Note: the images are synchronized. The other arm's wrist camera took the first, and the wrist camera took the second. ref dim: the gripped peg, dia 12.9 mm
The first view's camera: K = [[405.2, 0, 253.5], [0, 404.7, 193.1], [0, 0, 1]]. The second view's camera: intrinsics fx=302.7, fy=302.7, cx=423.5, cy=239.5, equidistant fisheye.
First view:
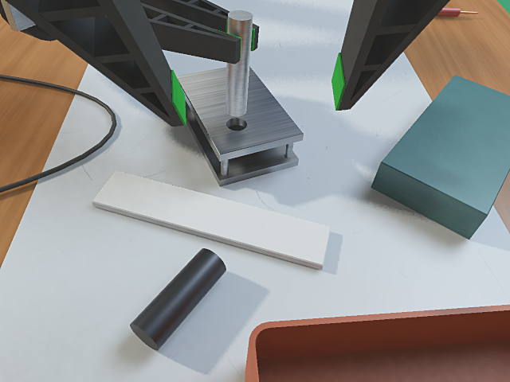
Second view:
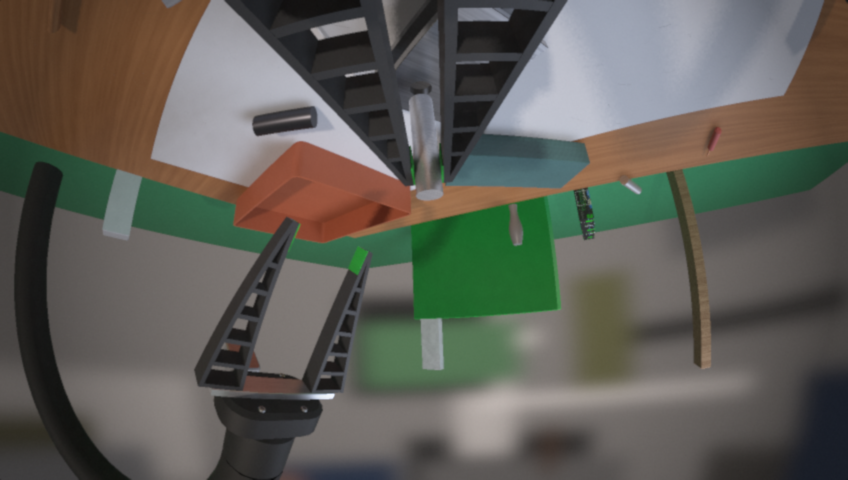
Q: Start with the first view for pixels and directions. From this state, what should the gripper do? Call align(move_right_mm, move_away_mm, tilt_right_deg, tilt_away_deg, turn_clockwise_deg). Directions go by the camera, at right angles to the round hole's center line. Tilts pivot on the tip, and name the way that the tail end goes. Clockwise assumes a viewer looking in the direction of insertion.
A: align(0.8, 0.0, -1, -2, 0)
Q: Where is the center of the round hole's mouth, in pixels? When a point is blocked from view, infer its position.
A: [236, 124]
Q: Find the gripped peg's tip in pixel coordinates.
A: [235, 110]
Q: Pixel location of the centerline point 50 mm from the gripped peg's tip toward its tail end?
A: [239, 29]
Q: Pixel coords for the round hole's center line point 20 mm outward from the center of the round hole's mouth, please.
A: [237, 97]
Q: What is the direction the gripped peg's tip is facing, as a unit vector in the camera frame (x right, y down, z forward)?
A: [-0.07, 0.70, 0.71]
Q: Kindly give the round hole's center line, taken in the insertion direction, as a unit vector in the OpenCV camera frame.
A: [-0.06, 0.67, 0.74]
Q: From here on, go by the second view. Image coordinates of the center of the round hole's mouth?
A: [420, 88]
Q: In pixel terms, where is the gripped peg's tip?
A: [420, 101]
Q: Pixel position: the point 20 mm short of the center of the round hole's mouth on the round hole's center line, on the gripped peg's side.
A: [422, 115]
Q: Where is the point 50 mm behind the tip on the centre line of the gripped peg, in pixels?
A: [428, 180]
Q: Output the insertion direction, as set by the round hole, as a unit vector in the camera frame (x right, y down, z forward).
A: [-0.04, -0.97, 0.24]
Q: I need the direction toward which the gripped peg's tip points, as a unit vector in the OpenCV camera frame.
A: [-0.08, -0.97, 0.25]
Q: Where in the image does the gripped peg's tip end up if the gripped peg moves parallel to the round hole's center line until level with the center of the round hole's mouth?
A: [419, 88]
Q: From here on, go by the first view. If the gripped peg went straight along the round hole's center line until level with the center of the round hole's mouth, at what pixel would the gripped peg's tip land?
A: [235, 124]
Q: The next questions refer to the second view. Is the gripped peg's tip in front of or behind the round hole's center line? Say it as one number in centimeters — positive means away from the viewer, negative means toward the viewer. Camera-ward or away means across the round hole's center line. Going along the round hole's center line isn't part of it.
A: -0.06
